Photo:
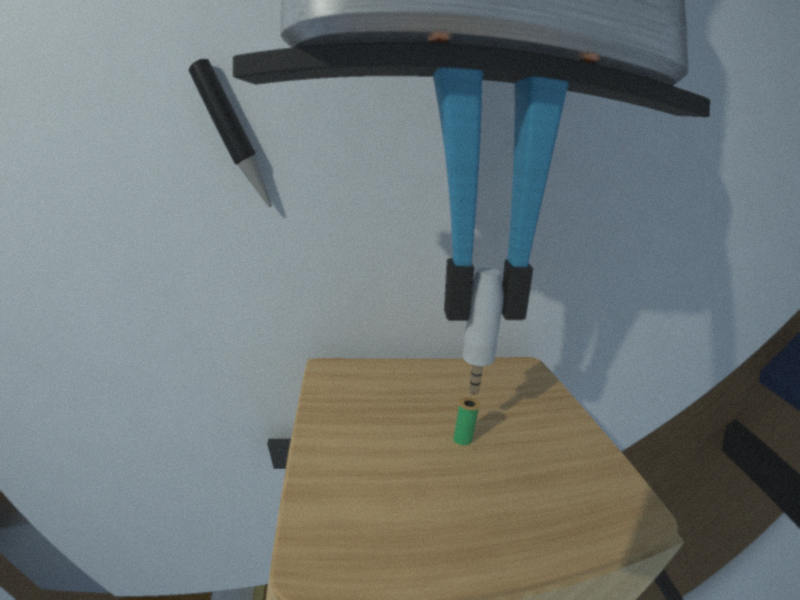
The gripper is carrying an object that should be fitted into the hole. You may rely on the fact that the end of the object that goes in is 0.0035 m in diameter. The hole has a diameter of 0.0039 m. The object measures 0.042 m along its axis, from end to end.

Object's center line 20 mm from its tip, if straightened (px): (483, 337)

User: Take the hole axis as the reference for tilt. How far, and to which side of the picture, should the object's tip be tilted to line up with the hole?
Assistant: 2° to the left

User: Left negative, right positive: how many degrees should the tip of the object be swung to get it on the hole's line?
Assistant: -2°
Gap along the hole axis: 0.0019 m

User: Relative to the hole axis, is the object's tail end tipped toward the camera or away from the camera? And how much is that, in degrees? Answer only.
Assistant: 6 degrees toward

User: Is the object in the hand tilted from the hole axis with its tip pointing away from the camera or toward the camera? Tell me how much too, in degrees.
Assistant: 6 degrees away
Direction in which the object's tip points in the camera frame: [0.00, 0.91, 0.41]
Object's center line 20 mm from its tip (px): (481, 340)
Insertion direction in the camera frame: [-0.05, 0.94, 0.32]
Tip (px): (473, 392)

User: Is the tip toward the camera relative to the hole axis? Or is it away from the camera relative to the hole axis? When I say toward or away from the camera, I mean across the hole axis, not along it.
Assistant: Away
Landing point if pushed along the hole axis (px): (472, 397)
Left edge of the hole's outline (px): (463, 402)
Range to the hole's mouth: 12.6 cm
